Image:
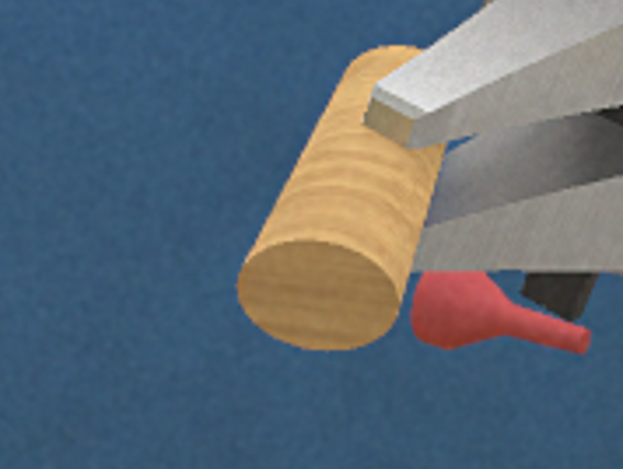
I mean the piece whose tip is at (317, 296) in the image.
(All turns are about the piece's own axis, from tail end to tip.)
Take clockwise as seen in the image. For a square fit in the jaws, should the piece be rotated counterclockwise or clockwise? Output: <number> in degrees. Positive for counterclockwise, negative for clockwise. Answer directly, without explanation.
-12
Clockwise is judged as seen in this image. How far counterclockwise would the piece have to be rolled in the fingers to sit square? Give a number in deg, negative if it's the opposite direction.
-12
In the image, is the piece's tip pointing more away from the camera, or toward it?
toward
